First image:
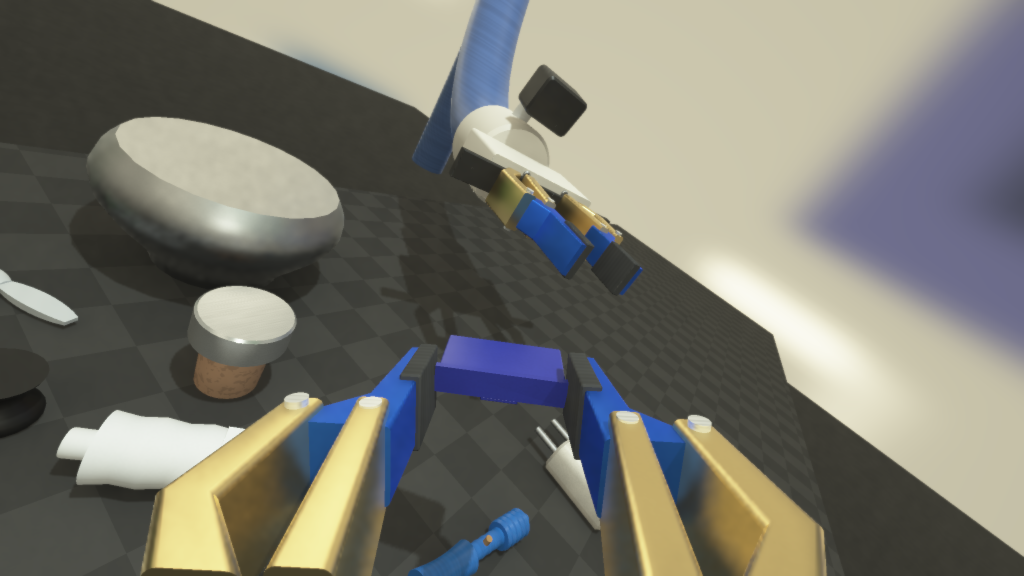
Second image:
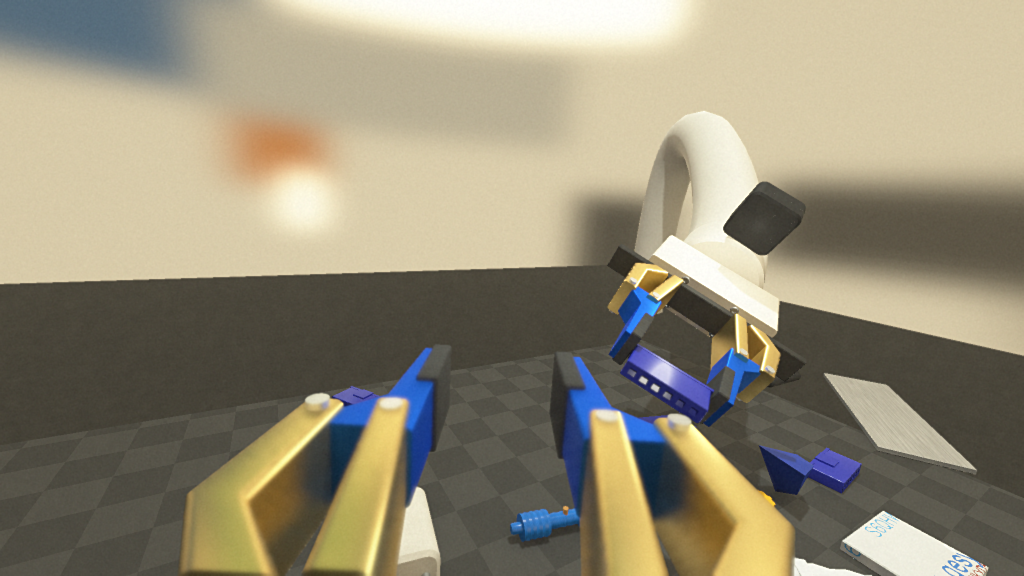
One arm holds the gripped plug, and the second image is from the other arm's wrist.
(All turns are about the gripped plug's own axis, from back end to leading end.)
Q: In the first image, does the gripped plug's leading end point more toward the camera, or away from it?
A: Away
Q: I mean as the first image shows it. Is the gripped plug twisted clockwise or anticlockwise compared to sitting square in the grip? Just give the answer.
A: Clockwise
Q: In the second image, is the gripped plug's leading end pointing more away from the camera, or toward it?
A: Toward
